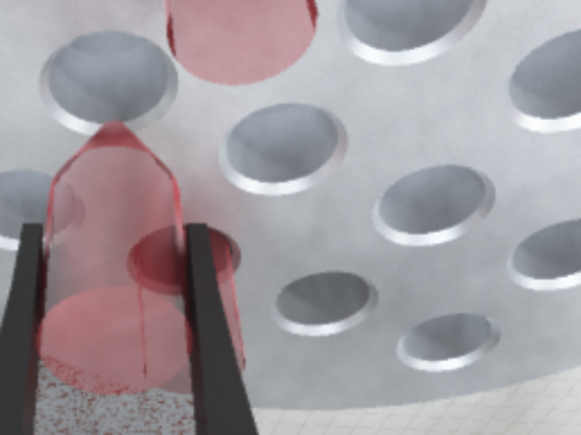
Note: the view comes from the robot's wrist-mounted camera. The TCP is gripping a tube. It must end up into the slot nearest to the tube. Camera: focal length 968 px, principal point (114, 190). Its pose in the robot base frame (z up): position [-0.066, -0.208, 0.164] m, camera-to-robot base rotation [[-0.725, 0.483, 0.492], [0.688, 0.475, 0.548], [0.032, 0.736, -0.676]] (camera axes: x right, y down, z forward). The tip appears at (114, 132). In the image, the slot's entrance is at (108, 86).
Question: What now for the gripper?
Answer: Tilt the tube's back end 10° farther from the camera, pivoting on its tip. Shift the tube 1 mm left. Then slide it straight in.
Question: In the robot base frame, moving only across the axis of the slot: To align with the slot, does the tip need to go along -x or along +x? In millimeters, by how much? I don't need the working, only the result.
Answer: 0 mm
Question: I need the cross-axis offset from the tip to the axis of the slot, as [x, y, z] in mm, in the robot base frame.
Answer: [0.4, -0.5, 0.0]
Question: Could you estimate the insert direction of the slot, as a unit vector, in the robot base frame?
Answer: [0.00, 0.00, -1.00]
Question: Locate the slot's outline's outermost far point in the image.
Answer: (110, 130)
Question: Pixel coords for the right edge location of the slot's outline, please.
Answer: (169, 83)
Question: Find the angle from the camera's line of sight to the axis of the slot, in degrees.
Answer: 41
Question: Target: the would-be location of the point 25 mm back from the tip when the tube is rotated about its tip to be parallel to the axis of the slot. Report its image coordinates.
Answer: (119, 240)
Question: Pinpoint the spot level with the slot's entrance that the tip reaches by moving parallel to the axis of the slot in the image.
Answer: (112, 86)
